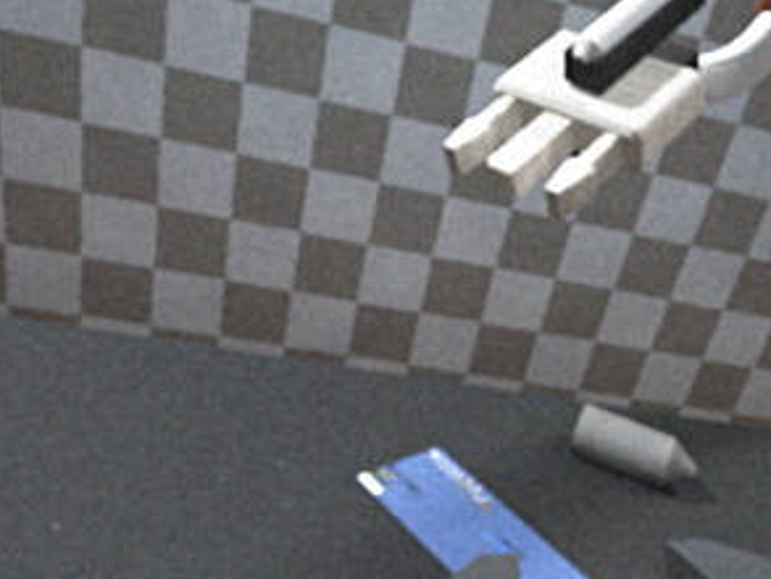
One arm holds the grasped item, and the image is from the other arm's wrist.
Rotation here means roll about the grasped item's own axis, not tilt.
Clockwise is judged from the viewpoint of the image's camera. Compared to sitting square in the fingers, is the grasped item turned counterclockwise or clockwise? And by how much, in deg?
Counterclockwise, 5°
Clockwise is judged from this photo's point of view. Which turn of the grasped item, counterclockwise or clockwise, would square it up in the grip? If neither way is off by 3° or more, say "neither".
Clockwise
